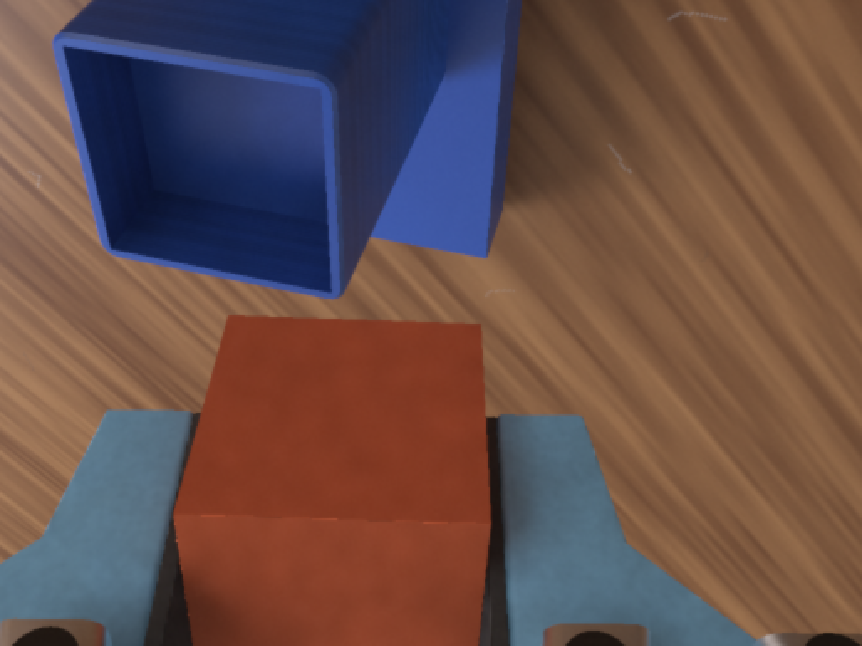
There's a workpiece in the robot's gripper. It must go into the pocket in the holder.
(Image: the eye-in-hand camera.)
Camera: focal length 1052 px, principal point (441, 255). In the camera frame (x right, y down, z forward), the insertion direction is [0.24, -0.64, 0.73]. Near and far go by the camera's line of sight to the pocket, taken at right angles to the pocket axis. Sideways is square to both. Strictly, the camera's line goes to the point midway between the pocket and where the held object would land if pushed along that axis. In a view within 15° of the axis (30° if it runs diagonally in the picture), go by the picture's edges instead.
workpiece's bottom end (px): (355, 413)
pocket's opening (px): (205, 177)
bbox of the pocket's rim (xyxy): [62, 45, 331, 293]
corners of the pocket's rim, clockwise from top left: (62, 45), (321, 88), (331, 293), (110, 249)
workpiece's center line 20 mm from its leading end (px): (336, 600)
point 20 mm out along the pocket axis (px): (108, 318)
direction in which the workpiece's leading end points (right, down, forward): [0.00, -0.56, 0.83]
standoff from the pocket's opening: 16 mm
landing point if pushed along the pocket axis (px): (403, 292)
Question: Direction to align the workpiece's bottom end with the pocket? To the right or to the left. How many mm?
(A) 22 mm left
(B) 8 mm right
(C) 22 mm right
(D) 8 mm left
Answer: A
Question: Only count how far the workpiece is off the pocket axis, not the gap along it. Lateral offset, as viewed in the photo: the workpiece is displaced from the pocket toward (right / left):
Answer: Right
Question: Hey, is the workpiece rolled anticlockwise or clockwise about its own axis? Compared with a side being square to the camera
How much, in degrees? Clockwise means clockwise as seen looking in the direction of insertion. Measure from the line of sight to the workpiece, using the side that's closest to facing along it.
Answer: anticlockwise, 4 deg
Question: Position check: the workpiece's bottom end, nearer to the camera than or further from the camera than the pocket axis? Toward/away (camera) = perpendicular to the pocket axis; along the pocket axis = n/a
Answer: further
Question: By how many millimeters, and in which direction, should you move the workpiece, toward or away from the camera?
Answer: 1 mm toward the camera
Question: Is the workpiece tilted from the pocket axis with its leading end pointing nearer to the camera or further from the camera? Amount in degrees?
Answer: further, 12 deg
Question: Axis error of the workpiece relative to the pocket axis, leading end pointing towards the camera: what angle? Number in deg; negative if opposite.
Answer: -12
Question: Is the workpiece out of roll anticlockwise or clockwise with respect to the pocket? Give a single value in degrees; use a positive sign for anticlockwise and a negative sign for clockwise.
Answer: 0
